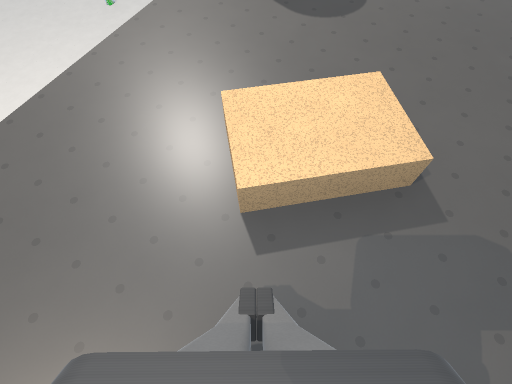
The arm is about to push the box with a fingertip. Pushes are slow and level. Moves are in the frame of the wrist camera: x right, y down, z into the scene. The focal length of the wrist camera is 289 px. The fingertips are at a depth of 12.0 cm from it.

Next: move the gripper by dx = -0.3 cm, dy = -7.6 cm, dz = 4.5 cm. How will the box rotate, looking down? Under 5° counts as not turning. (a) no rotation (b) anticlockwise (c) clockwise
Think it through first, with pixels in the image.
The push goes from (256, 299) to (251, 137).
In the image, it goes mostly up.
The center of mass is at (314, 137).
The push's line passes left of the center of mass.
Pushing up, left of the center of mass, turns it clockwise.
Answer: c

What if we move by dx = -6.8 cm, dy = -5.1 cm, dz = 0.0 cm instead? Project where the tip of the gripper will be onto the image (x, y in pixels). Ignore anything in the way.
(94, 177)
